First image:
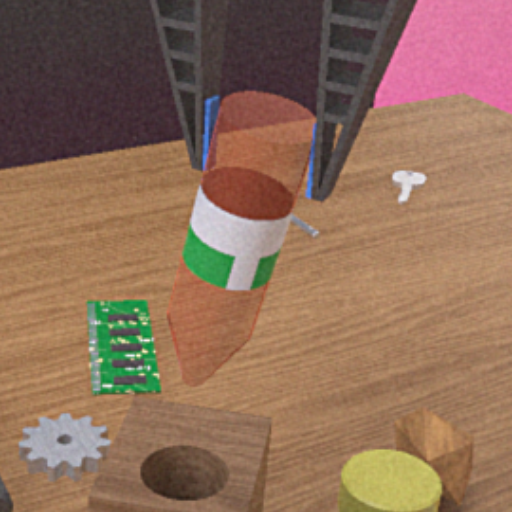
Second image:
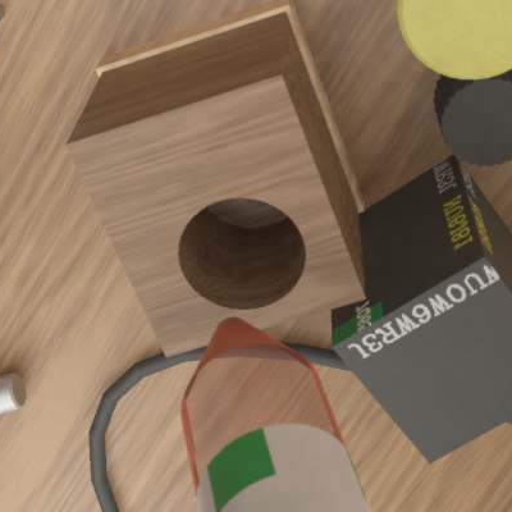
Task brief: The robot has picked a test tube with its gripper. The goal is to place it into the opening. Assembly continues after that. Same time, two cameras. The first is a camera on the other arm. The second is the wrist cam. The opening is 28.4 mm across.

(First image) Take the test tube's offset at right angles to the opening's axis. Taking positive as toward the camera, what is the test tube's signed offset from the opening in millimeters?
-2.2 mm

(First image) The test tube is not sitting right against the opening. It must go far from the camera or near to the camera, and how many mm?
Near to the camera, by 2.2 mm.

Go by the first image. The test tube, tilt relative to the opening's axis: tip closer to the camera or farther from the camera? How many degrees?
Farther, 8 degrees
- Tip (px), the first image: (192, 379)
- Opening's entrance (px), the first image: (184, 472)
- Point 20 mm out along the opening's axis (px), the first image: (186, 420)
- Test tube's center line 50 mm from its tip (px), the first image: (233, 243)
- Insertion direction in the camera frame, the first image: [-0.01, 0.82, 0.57]
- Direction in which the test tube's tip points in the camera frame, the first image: [-0.18, 0.72, 0.67]
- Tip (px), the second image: (231, 330)
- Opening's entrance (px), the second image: (242, 255)
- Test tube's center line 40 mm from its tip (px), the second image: (271, 471)
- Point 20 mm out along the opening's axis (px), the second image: (236, 303)
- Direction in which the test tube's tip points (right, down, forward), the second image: [-0.22, -0.42, 0.88]
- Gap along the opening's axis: 33.8 mm
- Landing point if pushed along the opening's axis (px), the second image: (241, 245)
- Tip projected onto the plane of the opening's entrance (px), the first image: (188, 468)
